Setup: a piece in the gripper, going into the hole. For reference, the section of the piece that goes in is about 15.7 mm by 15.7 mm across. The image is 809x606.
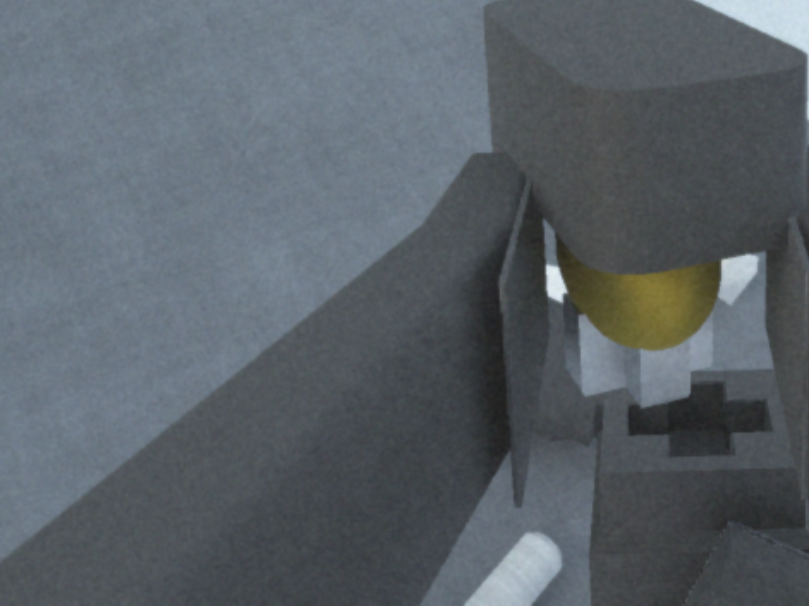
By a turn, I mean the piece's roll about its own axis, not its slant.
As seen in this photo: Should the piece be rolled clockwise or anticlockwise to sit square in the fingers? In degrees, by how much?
22 degrees clockwise
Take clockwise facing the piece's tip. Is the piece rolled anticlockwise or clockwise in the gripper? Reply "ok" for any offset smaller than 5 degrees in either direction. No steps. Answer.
clockwise
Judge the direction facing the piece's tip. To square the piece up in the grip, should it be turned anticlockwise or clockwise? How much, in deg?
22 degrees anticlockwise
